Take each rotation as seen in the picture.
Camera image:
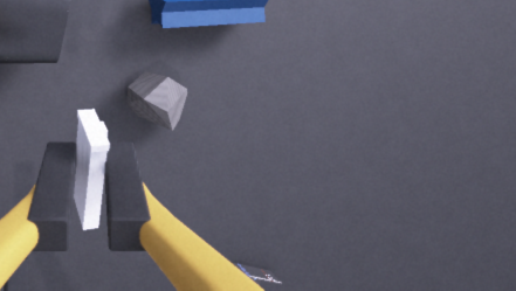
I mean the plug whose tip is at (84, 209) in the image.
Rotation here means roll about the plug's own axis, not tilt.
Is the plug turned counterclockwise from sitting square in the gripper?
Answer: yes

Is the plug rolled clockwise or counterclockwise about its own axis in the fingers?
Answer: counterclockwise
